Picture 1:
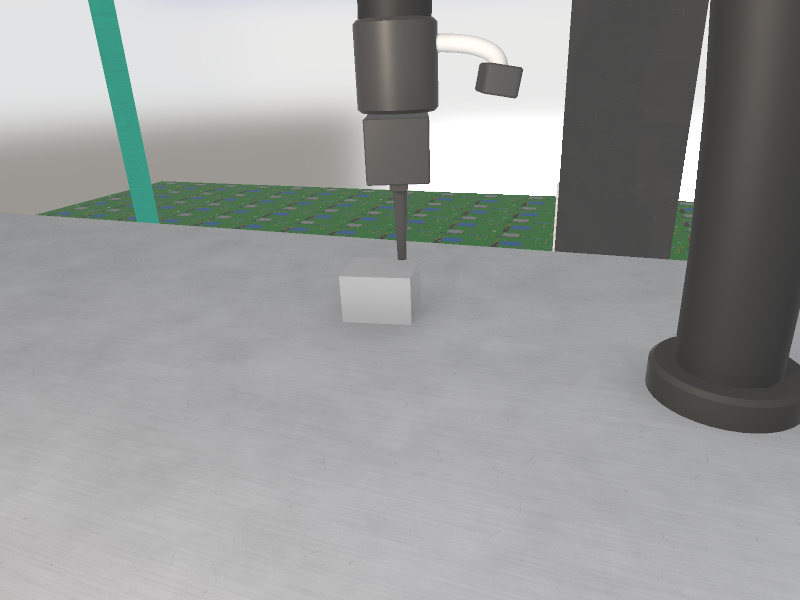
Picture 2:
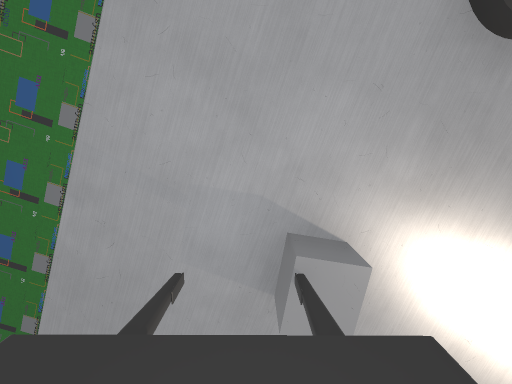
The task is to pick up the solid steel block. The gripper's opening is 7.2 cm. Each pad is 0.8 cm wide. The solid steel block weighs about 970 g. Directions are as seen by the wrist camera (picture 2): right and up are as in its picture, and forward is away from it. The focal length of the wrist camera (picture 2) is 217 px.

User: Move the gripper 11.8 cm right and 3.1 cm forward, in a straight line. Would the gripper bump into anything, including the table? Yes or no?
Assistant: Yes

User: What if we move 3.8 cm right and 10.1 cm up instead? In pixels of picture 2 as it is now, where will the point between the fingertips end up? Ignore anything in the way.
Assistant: (297, 123)
